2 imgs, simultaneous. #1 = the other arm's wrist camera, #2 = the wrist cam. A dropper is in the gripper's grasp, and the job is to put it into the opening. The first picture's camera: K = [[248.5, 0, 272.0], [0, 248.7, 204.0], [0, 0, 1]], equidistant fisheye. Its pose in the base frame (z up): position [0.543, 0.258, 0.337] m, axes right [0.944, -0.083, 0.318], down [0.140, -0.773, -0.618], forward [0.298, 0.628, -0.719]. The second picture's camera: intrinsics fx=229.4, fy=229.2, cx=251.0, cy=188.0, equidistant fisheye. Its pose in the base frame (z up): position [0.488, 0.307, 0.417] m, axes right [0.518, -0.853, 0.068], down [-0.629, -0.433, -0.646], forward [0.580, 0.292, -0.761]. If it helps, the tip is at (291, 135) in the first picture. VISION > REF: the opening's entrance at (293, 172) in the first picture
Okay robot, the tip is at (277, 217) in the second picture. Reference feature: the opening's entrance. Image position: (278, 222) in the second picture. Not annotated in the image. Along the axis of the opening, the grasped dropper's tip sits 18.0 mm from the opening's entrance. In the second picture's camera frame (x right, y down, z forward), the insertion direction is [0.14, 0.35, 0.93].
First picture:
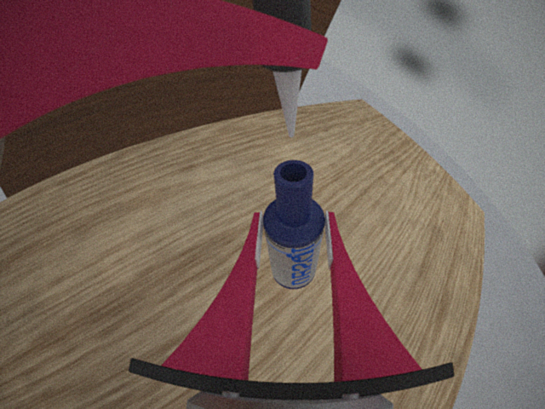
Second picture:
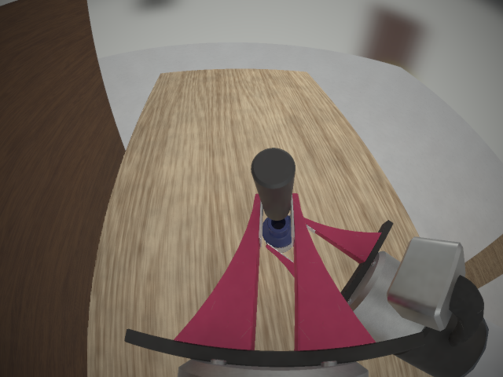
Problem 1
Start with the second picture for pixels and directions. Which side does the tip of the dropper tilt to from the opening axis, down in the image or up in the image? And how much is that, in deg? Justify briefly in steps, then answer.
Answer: Tip at (277, 217)
50 mm back along its center line: (275, 195)
If it were straight, that would be at (274, 191)
The difference has a component of 4.0 px down in the image
At about 2.14 px/mm, that's 4.0 / 2.14 = 1.9 mm
Its back end leans asin(1.9 / 50) = 2° that way, so its tip points up in the image
Final answer: 2 deg up
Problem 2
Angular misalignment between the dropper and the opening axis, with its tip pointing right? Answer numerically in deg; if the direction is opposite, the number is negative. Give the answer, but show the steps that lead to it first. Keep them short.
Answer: Tip at (277, 217)
50 mm back along its center line: (275, 195)
If it were straight, that would be at (274, 191)
The difference has a component of 1.1 px right
At about 2.27 px/mm, that's 1.1 / 2.27 = 0.5 mm
Its back end leans asin(0.5 / 50) = 1° that way, so its tip points left
Final answer: -1
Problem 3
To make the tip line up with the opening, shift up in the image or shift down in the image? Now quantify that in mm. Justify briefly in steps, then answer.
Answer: Tip at (277, 217), opening at (278, 222)
Gap along the axis ≈ 18.0 mm
Pushed straight in, it lands at (278, 223)
Its miss has a component of 1.0 px down in the image
Scale that way ≈ 1.35 px/mm
Offset = 1.0 / 1.35 = 0.7 mm
Final answer: 0.7 mm up
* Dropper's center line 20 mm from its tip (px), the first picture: (288, 82)
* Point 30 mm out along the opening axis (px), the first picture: (292, 104)
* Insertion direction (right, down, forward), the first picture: [0.07, 0.62, 0.78]
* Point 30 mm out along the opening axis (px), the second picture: (277, 211)
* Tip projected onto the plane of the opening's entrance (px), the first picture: (292, 173)
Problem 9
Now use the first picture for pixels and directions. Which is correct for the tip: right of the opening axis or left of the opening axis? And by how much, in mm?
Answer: 0.5 mm left
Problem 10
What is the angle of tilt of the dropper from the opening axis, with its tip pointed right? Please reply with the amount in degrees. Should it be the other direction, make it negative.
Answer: +1
